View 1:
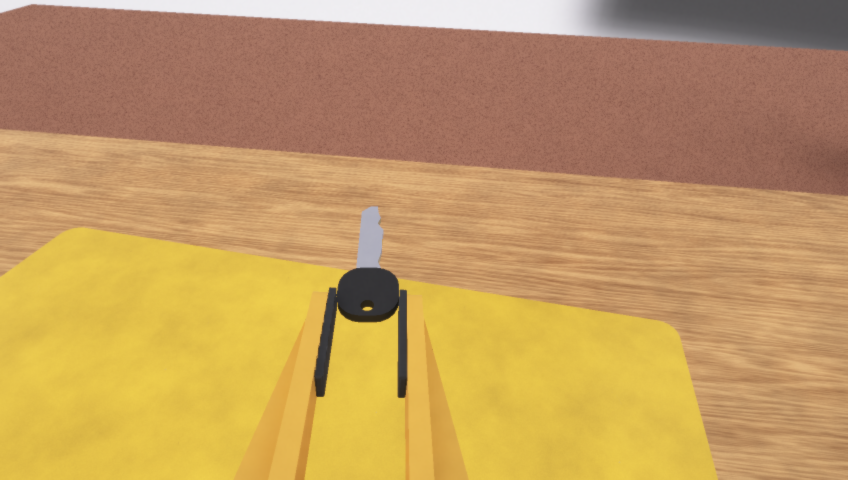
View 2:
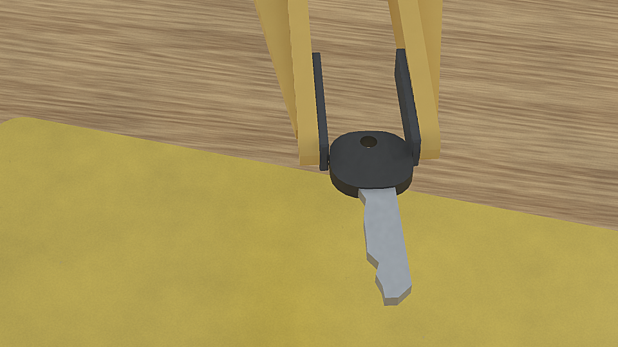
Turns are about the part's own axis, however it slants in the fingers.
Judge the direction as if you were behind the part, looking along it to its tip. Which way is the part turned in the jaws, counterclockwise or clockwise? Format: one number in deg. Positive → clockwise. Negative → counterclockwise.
-2

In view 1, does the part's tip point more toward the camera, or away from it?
Away
